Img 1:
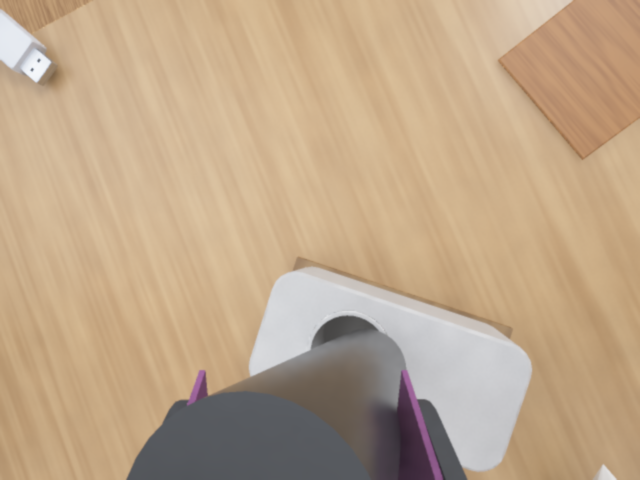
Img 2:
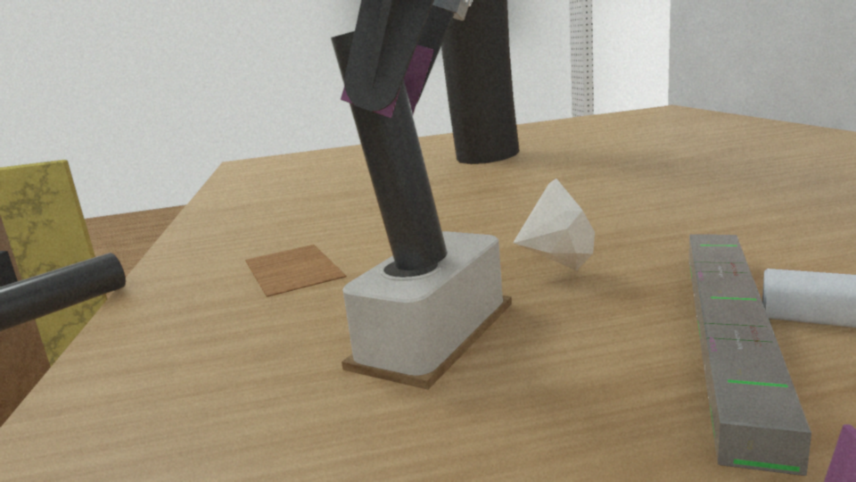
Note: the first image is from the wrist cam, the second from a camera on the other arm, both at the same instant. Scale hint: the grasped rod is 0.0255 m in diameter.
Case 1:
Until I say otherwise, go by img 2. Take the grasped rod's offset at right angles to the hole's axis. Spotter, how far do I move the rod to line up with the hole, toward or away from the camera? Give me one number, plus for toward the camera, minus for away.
+4.7 mm

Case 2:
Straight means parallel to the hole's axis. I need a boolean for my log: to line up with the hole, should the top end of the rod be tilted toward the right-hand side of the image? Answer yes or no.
yes

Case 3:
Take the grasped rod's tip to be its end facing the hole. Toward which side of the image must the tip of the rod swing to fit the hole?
Left

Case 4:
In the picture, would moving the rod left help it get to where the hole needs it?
Yes
